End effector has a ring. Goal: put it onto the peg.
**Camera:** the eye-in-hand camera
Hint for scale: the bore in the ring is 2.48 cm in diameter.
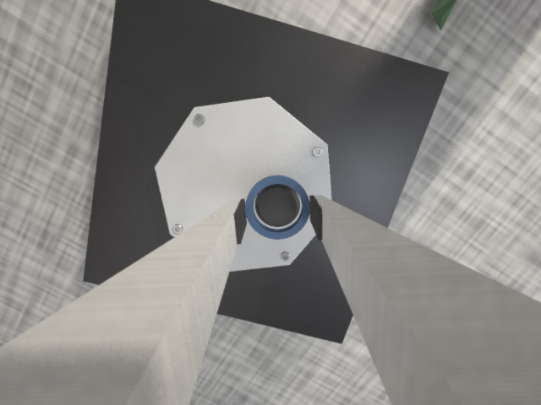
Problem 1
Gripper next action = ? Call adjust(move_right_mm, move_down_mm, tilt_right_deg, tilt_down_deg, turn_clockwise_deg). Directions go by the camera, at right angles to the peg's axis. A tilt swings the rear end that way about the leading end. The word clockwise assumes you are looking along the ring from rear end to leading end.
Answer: adjust(0.1, 0.2, 0, 0, 0)
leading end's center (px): (277, 206)
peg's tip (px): (277, 206)
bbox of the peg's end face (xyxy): [258, 188, 296, 224]
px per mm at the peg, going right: 1.9
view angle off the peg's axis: 14.1°
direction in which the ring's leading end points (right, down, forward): [0.01, -0.23, 0.97]
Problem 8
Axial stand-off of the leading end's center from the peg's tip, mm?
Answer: Hard to tell from nearly end-on: roughly 0 to 5 mm. A look from the side would help.
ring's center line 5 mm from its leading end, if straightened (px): (277, 208)
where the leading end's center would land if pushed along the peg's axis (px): (277, 206)
